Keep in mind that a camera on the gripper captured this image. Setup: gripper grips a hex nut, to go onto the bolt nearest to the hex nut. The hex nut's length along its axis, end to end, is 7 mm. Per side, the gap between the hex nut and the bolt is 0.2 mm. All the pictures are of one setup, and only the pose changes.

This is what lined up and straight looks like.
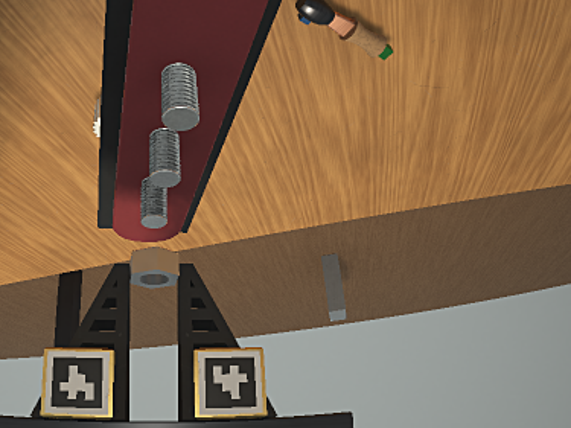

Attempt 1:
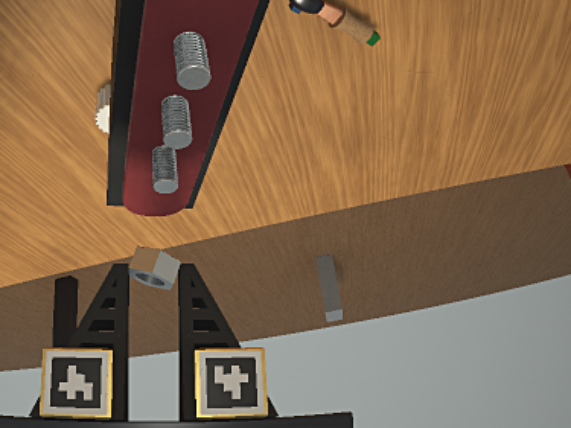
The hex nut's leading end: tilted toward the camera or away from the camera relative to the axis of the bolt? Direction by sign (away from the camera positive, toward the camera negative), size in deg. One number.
-5.6
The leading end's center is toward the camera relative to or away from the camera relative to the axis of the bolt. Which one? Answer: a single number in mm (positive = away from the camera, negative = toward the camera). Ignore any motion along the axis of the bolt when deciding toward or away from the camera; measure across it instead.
-1.5
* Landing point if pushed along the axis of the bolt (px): (154, 185)
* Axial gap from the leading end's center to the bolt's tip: 24.5 mm

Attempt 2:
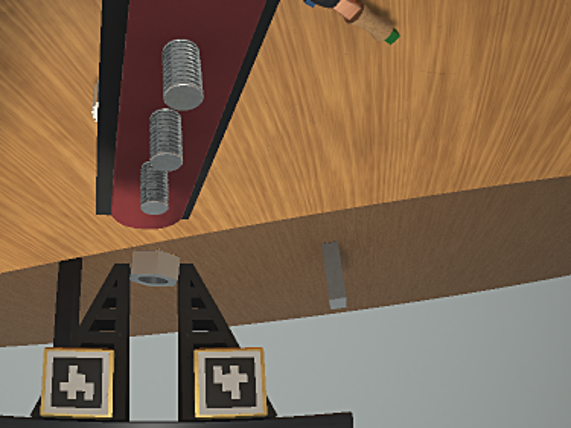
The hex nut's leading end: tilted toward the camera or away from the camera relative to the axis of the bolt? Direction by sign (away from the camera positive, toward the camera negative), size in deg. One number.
-5.3
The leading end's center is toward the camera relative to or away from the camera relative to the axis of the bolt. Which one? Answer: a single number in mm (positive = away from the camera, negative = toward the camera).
6.5
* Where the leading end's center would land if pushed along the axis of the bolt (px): (155, 219)
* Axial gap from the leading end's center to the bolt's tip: 11.8 mm

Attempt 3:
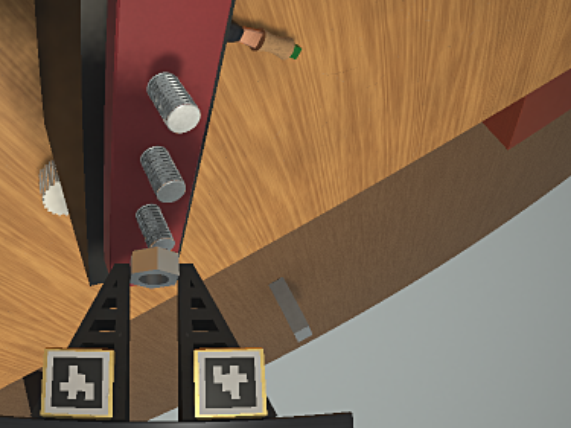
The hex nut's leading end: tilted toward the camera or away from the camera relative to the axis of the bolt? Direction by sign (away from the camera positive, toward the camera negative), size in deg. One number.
-6.2
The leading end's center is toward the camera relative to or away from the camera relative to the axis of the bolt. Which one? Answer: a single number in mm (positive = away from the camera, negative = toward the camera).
-1.3
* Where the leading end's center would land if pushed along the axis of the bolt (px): (150, 249)
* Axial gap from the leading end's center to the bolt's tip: 2.7 mm

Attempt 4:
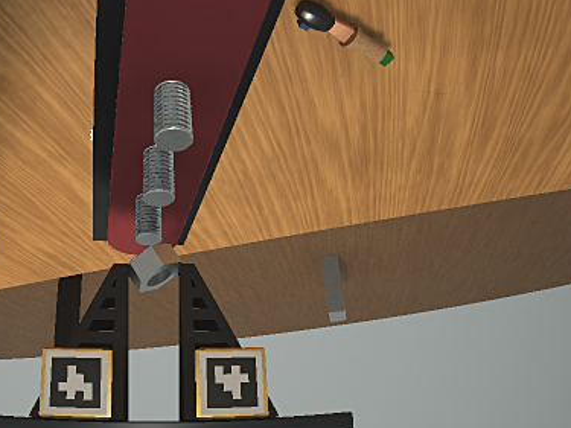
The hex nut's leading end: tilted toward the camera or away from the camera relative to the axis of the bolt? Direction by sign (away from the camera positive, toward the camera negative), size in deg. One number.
2.3
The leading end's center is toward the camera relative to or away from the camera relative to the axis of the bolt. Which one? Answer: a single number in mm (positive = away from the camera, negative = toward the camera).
0.0
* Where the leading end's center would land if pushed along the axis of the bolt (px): (148, 240)
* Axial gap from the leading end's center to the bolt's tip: 5.6 mm

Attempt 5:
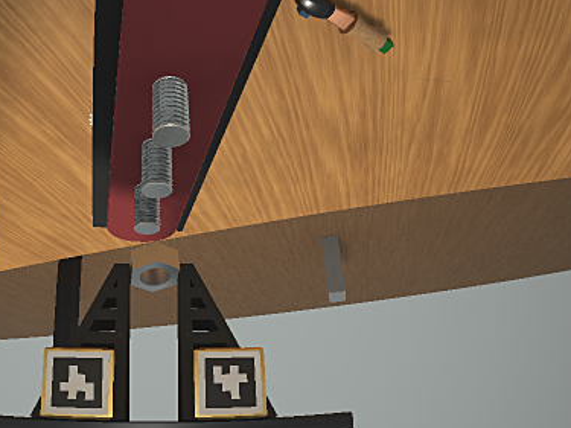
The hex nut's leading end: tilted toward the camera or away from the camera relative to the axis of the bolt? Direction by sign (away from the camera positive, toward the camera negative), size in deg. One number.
15.6
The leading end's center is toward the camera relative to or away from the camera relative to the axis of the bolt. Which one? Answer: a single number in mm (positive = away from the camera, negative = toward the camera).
-0.8
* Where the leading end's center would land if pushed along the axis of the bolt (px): (153, 228)
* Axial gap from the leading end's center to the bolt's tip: 9.1 mm
